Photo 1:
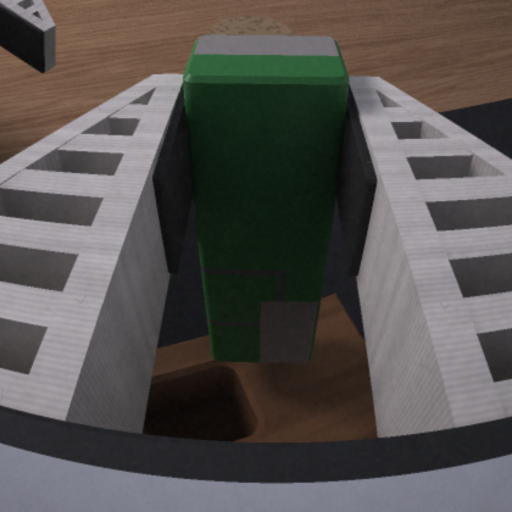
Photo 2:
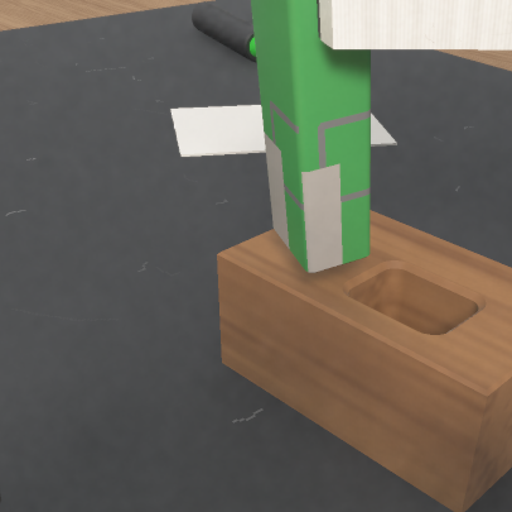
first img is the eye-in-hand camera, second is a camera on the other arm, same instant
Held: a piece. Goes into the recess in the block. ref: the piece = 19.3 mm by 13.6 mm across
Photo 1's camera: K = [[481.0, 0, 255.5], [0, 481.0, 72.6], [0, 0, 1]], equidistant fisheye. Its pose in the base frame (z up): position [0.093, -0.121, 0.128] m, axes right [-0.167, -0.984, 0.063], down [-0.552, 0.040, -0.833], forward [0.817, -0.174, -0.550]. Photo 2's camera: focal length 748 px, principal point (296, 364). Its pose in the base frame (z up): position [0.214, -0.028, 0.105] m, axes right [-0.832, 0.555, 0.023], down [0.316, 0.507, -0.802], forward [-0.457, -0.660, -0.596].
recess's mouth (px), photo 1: (193, 410)
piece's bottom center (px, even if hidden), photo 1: (262, 335)
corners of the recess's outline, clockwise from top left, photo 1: (127, 387), (232, 359), (263, 430), (150, 463)
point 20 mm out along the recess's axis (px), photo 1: (188, 378)
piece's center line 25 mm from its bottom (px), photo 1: (263, 256)
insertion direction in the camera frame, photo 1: [-0.06, 0.83, 0.55]
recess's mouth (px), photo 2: (413, 294)
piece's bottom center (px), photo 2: (320, 242)
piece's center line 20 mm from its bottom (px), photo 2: (315, 148)
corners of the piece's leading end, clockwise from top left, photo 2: (275, 228), (330, 212), (368, 256), (310, 274)
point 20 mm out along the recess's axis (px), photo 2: (426, 201)
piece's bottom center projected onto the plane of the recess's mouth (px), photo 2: (318, 277)
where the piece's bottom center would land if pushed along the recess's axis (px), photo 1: (259, 351)

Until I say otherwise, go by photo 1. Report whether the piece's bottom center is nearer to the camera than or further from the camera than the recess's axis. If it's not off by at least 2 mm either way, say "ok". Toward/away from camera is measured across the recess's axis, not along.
further

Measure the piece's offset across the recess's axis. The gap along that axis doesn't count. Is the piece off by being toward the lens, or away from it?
Away from the lens, 15 mm.

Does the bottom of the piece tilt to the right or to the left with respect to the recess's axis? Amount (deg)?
right, 4 degrees

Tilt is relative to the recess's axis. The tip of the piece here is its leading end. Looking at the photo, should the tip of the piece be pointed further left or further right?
It should be pointed further left.

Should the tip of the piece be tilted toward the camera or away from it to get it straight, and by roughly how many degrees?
Away from the camera, 7°

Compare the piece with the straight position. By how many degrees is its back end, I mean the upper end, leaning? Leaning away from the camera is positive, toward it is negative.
+7°

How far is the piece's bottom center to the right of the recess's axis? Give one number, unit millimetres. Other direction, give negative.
13

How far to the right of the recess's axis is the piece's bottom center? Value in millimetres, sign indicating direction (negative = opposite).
13

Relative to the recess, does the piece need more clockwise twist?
No.

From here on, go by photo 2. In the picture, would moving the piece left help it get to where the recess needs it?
No
